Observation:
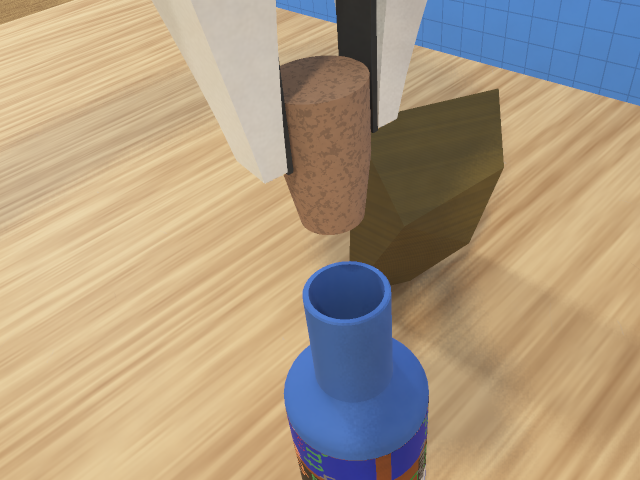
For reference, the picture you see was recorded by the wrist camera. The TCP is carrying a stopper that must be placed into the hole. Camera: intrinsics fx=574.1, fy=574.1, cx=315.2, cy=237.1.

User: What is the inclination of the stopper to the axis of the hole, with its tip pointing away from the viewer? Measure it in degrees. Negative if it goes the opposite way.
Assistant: -0.1
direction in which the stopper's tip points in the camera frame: [0.12, 0.76, 0.64]
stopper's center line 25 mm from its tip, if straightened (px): (320, 98)
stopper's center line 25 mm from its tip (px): (317, 98)
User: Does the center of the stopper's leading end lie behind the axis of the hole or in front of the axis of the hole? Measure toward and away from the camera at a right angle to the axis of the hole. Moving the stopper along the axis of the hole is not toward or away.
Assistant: in front
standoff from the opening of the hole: 25.8 mm
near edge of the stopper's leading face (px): (334, 234)
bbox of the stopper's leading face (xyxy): [300, 195, 364, 235]
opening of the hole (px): (346, 290)
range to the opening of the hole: 13.4 cm
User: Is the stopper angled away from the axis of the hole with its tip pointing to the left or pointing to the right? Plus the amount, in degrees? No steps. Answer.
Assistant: right, 1.1 degrees
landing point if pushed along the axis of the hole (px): (341, 303)
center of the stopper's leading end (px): (332, 214)
